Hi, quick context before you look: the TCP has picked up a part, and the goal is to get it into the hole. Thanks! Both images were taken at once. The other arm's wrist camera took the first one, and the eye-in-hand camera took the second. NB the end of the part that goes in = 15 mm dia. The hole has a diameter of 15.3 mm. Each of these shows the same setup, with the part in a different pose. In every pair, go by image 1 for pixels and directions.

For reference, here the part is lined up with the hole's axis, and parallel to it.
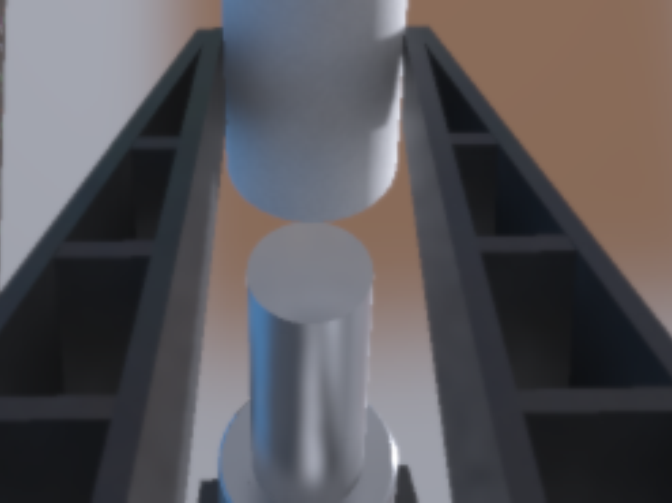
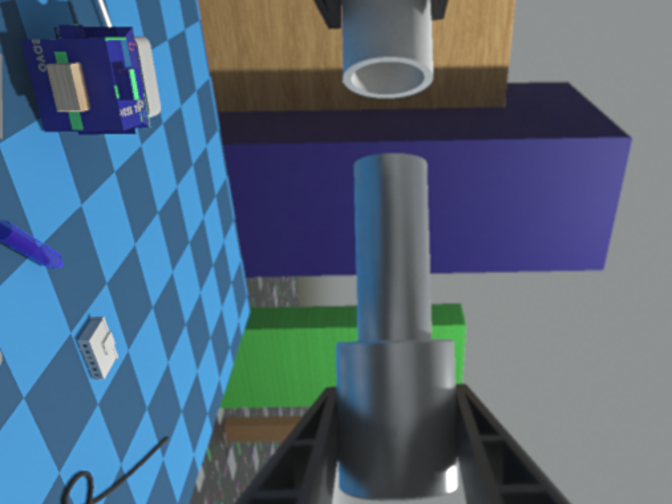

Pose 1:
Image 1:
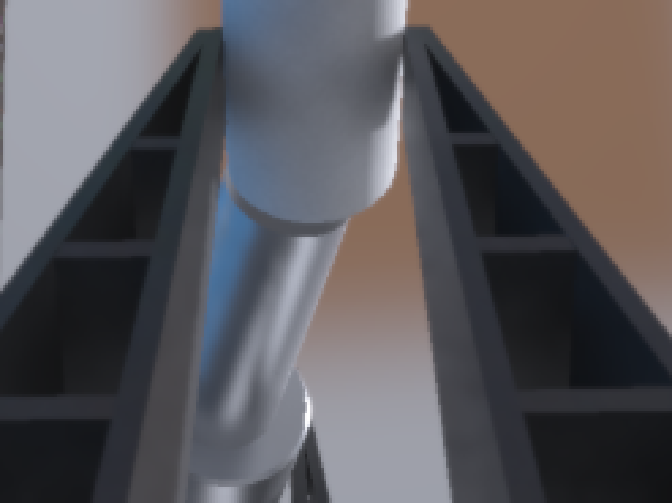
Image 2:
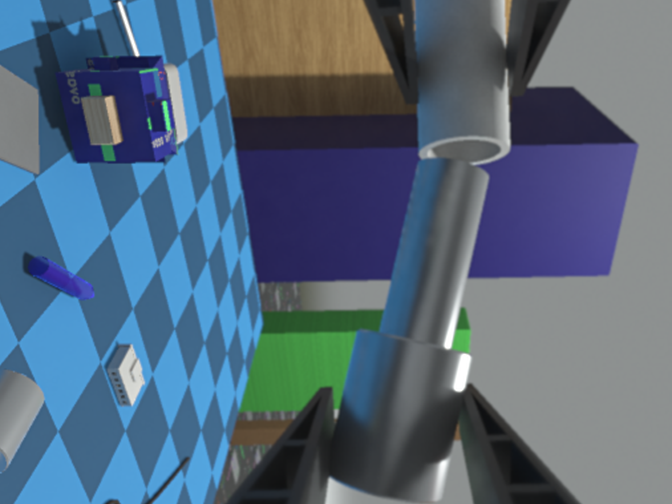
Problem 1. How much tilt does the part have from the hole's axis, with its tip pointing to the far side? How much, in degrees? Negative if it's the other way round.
2
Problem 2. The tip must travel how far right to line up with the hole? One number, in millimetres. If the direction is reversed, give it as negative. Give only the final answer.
2.4

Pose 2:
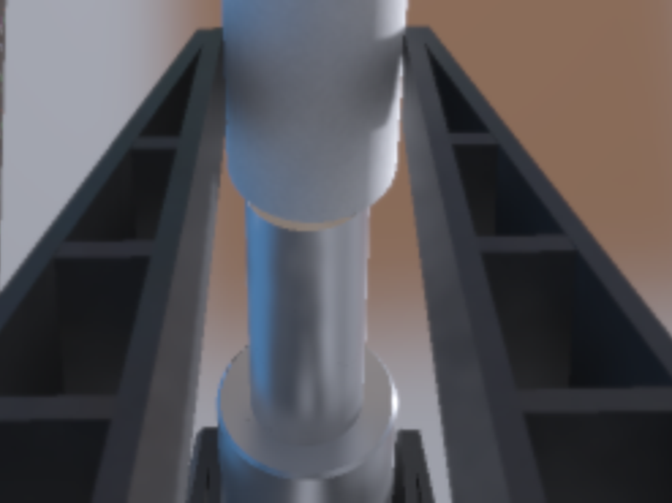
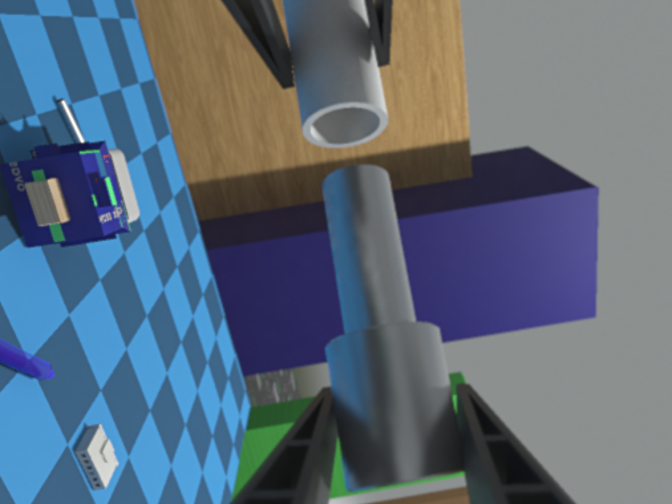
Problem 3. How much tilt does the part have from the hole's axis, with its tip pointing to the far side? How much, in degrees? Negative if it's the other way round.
4
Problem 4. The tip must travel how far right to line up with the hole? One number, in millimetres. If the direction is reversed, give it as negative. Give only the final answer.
0.5
